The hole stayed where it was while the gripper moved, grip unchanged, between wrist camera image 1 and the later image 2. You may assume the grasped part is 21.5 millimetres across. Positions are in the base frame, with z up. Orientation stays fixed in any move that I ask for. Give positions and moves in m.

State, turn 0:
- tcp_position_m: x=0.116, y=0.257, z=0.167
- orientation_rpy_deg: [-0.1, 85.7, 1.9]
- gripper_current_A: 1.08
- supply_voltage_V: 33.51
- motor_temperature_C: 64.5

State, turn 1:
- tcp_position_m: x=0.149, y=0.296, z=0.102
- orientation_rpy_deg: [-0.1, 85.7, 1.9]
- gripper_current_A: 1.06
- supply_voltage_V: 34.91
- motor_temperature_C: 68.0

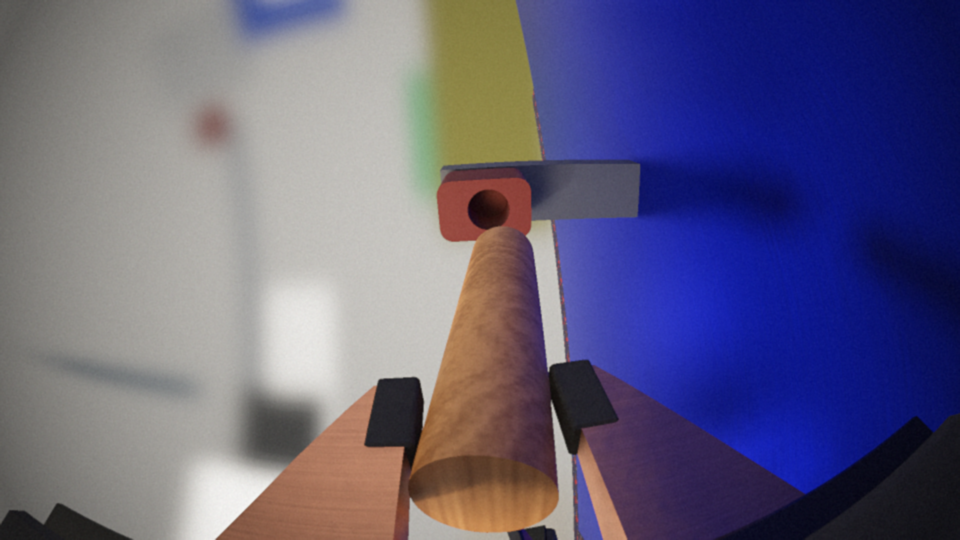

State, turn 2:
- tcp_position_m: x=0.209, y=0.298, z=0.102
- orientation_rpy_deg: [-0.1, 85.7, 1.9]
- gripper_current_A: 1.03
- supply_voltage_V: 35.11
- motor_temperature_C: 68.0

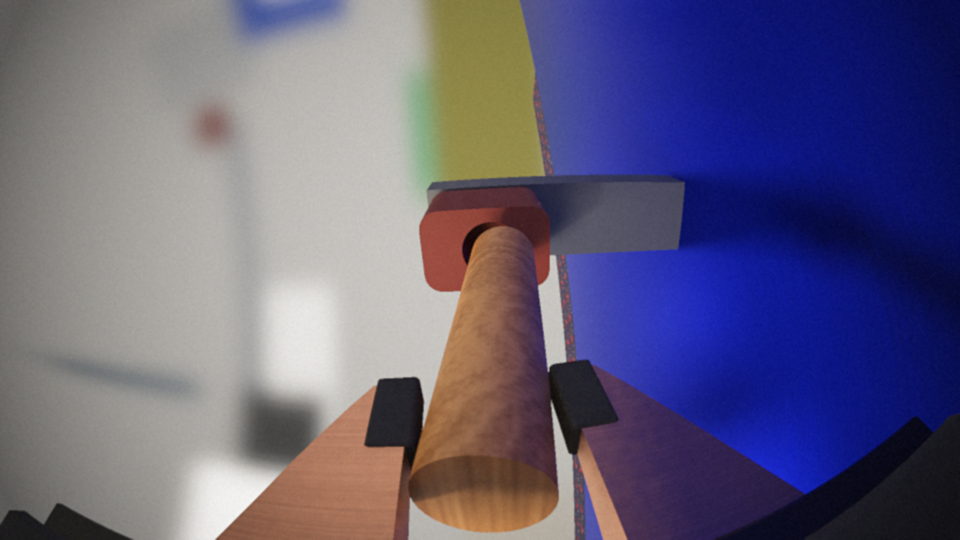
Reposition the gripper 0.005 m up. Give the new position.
x=0.209, y=0.298, z=0.107
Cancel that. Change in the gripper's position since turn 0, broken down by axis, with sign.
x=0.093, y=0.041, z=-0.065
